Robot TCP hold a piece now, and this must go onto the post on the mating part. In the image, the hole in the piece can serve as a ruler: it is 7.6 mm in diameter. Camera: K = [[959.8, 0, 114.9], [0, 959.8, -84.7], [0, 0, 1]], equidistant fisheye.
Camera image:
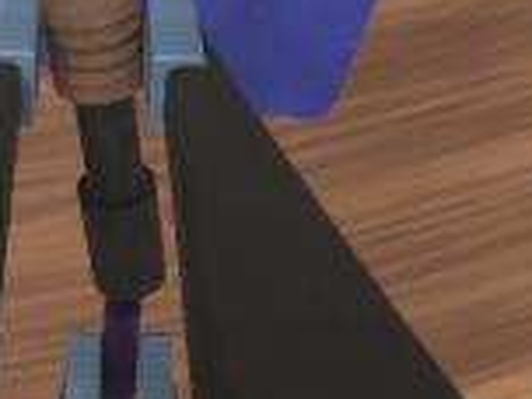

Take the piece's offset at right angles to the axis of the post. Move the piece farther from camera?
Yes
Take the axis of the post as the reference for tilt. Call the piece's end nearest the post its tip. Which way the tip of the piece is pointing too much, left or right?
It points too much to the right.
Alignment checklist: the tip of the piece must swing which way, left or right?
left
